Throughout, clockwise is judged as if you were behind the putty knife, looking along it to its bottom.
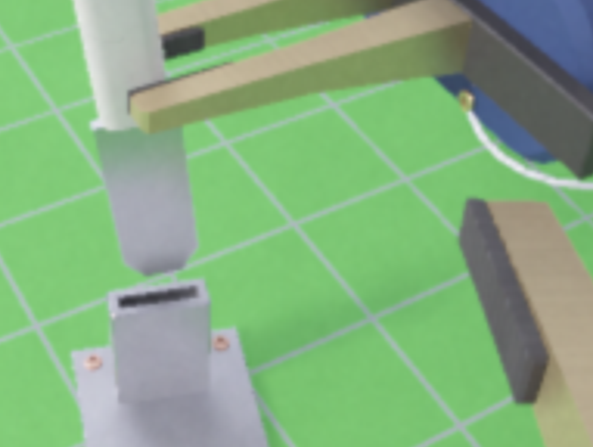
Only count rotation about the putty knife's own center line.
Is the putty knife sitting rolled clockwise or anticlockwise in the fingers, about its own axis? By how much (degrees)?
15.6° clockwise
